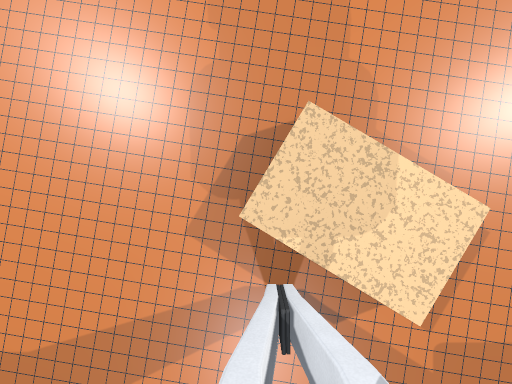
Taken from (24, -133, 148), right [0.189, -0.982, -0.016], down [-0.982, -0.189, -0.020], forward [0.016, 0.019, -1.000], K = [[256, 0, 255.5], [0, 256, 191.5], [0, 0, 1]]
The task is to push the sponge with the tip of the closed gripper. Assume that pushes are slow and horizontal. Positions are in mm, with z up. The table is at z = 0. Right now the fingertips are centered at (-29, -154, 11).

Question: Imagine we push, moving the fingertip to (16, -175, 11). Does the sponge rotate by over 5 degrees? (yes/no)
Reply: no
